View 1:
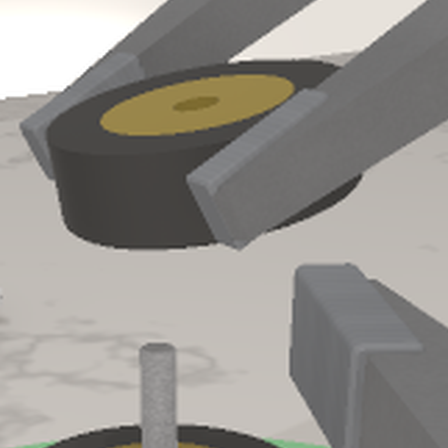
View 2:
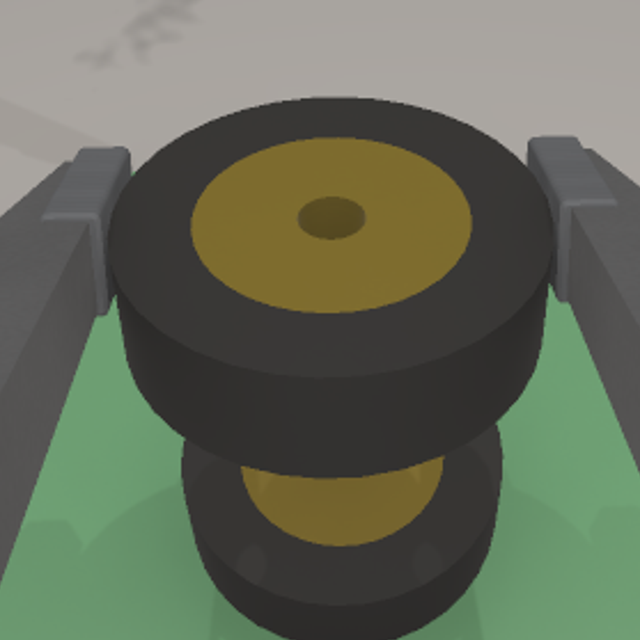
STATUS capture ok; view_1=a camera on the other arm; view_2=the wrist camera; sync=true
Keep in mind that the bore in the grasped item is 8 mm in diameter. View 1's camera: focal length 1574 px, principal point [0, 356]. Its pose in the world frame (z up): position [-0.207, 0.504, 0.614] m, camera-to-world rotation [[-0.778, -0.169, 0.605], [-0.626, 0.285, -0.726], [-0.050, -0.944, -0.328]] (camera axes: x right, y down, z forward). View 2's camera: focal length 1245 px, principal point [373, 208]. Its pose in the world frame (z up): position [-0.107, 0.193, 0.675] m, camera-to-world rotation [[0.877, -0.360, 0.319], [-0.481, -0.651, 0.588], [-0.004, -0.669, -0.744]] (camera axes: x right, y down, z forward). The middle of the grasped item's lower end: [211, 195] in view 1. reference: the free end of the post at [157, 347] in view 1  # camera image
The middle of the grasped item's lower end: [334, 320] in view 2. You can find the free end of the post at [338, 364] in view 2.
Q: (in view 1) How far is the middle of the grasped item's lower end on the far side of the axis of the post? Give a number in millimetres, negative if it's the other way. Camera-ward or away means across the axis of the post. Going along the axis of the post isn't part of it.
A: 5.6
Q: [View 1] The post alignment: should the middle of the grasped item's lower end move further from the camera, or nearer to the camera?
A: Nearer
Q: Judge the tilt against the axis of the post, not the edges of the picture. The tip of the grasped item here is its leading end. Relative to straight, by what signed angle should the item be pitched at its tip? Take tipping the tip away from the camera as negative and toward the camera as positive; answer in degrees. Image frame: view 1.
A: +4.5°
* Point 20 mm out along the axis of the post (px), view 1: [155, 236]
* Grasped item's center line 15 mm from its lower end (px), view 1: [197, 111]
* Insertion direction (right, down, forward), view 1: [0.05, 0.94, 0.33]
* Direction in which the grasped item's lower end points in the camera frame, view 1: [0.21, 0.90, 0.38]
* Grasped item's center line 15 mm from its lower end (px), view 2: [331, 227]
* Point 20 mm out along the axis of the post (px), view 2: [334, 278]
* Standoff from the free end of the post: 25.6 mm
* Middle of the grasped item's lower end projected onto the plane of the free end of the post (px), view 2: [339, 430]
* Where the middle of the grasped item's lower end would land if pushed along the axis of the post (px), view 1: [212, 336]
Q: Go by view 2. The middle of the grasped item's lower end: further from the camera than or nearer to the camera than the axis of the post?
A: Nearer
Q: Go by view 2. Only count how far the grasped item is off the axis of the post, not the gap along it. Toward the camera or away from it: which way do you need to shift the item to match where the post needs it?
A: Away
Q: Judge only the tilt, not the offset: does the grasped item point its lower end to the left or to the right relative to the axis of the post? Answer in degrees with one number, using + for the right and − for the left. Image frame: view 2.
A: -0.8
